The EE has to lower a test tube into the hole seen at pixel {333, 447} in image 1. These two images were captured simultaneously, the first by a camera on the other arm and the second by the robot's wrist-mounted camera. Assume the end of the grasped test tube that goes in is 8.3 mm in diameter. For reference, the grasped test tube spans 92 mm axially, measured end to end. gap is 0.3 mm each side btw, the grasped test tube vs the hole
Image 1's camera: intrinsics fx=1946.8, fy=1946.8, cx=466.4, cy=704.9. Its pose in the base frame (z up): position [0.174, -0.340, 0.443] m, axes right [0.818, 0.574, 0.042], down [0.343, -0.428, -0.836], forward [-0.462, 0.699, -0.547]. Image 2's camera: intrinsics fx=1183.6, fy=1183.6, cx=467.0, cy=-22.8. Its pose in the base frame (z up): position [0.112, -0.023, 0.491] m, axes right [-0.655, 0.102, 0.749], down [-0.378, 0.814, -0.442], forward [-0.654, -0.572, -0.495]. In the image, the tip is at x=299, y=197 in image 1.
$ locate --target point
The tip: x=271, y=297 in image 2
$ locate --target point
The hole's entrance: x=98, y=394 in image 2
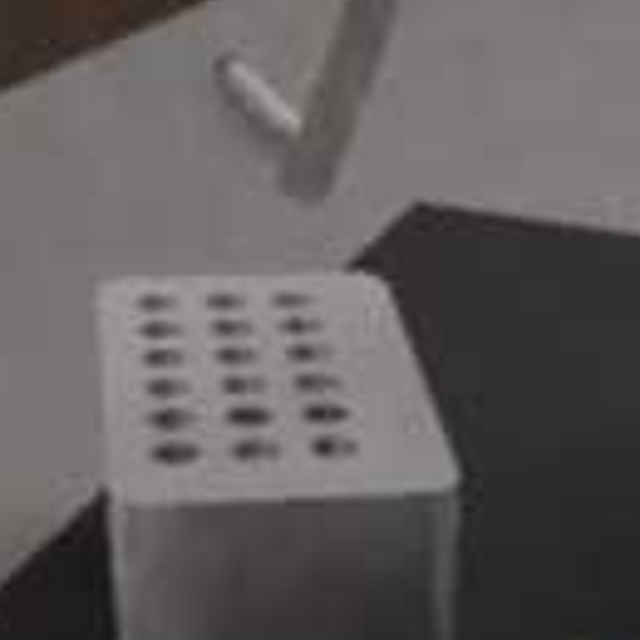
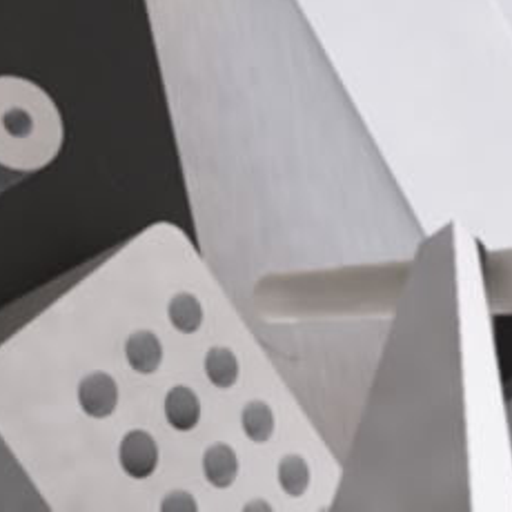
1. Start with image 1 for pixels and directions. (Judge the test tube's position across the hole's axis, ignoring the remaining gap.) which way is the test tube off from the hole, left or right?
left

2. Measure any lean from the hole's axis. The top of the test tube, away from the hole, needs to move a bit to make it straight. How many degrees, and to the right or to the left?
21° to the left

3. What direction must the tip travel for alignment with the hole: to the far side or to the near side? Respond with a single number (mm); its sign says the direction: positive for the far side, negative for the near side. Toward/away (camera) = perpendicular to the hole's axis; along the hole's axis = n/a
2

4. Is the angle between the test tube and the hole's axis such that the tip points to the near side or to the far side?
near side

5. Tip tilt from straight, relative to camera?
6° toward the camera.
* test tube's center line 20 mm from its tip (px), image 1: x=344, y=79
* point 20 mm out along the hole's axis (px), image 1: x=334, y=340
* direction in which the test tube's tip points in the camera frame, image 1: [-0.39, 0.83, 0.39]
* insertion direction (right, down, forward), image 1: [-0.04, 0.84, 0.55]
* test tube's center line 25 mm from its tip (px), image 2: x=343, y=292
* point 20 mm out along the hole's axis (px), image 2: x=163, y=364
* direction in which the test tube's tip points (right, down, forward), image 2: [-0.58, 0.24, 0.78]
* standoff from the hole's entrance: 46 mm
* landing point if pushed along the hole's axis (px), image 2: x=115, y=369
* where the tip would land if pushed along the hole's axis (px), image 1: x=300, y=451
